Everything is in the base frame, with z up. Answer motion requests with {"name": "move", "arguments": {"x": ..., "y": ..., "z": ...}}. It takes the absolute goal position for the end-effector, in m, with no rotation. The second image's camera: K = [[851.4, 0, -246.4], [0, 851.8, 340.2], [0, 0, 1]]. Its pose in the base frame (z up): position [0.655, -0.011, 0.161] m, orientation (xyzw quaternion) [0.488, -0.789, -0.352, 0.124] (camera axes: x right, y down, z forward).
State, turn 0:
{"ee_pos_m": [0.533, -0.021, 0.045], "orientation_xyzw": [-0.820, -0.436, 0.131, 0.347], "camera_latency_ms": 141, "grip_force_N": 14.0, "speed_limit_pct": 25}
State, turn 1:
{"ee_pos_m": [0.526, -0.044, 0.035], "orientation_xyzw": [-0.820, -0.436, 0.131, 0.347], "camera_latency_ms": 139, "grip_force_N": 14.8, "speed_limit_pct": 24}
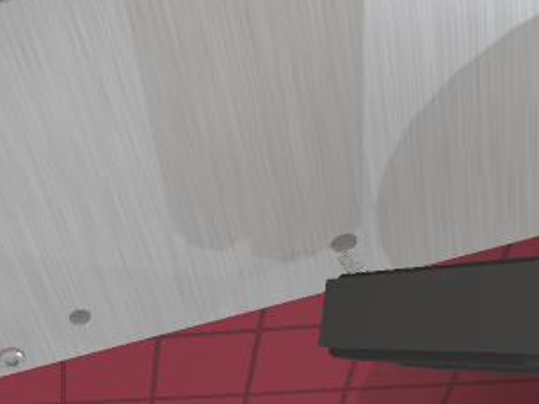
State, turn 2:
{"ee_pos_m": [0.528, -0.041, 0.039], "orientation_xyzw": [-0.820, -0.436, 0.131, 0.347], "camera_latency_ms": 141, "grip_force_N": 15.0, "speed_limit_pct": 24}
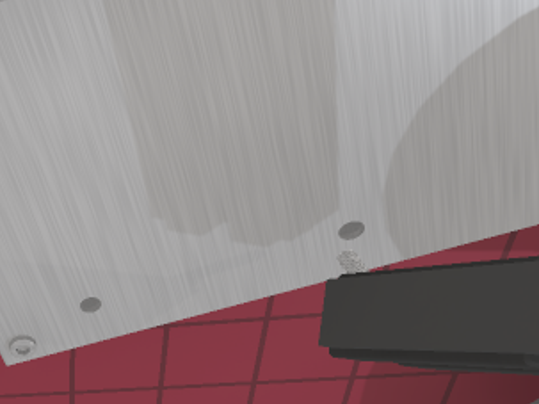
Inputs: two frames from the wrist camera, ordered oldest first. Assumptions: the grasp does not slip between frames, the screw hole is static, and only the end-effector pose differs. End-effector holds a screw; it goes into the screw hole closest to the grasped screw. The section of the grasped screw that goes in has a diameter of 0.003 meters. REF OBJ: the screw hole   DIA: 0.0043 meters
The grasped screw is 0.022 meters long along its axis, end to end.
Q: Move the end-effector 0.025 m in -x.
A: {"name": "move", "arguments": {"x": 0.503, "y": -0.041, "z": 0.039}}
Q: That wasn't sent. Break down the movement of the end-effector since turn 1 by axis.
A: [0.002, 0.003, 0.004]
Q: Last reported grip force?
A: 15.0 N
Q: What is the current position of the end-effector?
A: [0.528, -0.041, 0.039]
